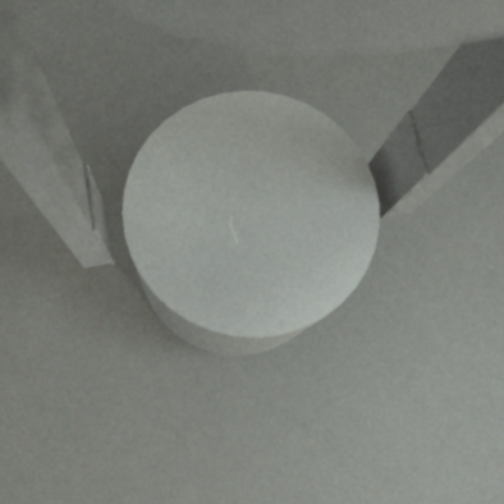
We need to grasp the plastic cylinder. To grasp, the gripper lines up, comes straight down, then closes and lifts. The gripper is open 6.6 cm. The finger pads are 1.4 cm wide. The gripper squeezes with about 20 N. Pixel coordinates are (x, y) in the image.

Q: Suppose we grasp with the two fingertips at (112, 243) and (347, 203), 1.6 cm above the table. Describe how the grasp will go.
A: It's held firmly, and lifts cleanly.
